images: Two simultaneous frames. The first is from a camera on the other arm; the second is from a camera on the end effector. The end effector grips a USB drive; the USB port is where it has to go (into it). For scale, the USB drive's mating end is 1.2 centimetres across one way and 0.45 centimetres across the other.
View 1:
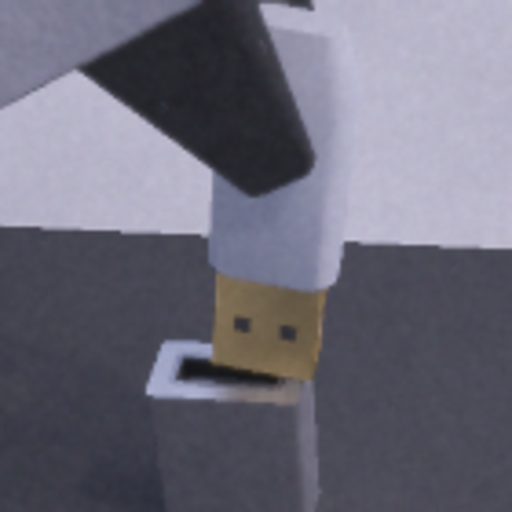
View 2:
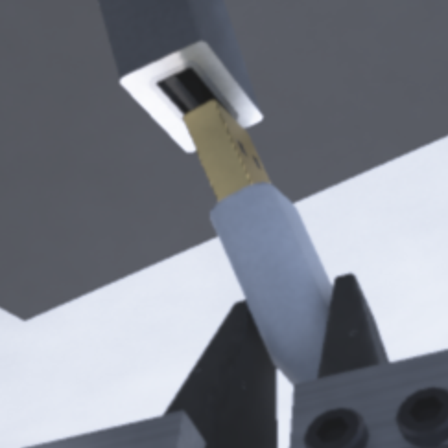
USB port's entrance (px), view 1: (229, 371)
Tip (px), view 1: (264, 363)
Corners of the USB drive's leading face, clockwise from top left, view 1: (217, 343), (317, 362), (311, 383), (210, 364)
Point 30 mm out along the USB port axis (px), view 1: (200, 116)
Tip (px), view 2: (215, 124)
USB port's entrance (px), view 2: (195, 100)
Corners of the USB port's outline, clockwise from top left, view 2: (154, 82), (190, 65), (233, 117), (199, 132)
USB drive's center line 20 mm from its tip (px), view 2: (279, 267)
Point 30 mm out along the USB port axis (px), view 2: (262, 322)
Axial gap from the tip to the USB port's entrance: 1 mm
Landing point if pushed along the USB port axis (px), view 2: (213, 116)
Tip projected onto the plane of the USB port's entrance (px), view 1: (265, 371)

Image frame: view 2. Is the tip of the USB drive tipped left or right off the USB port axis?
Left

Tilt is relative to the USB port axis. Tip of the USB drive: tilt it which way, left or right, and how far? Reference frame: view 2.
6° to the right

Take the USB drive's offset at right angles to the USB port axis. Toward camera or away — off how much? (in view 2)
4 mm away from the camera.

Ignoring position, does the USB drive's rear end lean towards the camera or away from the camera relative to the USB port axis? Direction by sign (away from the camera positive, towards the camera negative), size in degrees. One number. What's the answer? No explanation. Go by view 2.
+7

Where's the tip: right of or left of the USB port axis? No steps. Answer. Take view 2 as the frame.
Right

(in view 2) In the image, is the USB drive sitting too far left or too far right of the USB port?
Right
